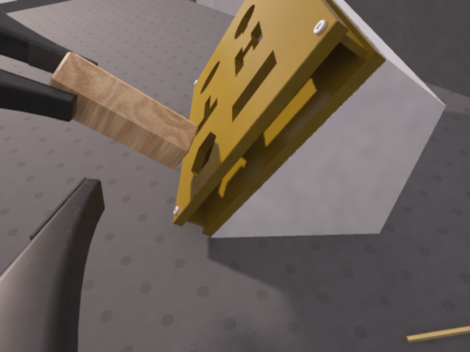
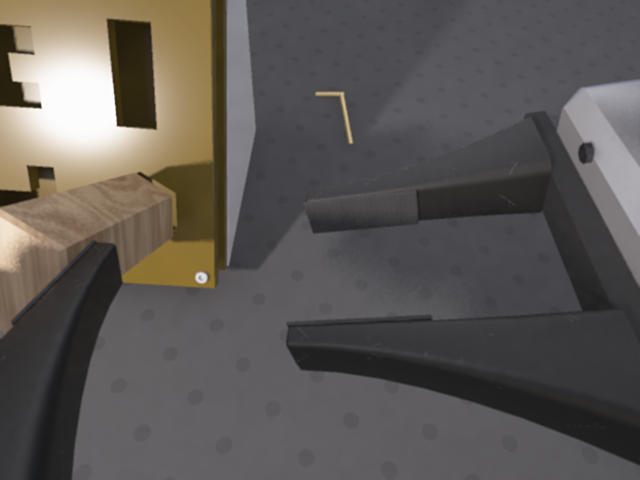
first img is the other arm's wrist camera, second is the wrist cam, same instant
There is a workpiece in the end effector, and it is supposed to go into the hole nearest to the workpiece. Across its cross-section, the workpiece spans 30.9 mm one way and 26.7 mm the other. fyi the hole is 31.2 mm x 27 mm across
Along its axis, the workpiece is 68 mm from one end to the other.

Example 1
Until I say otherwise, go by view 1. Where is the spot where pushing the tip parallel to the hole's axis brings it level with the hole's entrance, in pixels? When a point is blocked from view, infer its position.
(204, 155)
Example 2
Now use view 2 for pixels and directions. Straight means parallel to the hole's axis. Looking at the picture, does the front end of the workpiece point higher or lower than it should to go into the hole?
lower
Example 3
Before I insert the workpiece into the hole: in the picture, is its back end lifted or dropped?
Lifted
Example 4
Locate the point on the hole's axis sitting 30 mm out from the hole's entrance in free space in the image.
(107, 233)
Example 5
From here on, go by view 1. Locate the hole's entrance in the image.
(203, 154)
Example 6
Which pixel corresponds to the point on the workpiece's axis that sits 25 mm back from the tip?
(143, 123)
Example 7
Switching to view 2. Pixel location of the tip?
(137, 213)
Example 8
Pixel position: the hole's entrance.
(142, 209)
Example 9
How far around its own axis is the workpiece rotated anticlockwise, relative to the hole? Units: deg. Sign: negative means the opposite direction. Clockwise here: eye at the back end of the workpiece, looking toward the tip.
0
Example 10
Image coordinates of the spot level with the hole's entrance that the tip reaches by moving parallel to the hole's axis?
(150, 204)
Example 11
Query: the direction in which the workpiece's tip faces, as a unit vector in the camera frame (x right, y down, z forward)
[0.01, -0.27, 0.96]
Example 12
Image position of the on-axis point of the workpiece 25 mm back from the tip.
(103, 230)
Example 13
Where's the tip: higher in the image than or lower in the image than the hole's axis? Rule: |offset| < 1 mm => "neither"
Higher
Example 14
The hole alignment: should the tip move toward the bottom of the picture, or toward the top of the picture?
Down
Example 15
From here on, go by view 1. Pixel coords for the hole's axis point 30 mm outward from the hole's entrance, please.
(154, 131)
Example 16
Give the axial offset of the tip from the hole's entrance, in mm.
12.8
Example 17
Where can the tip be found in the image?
(184, 145)
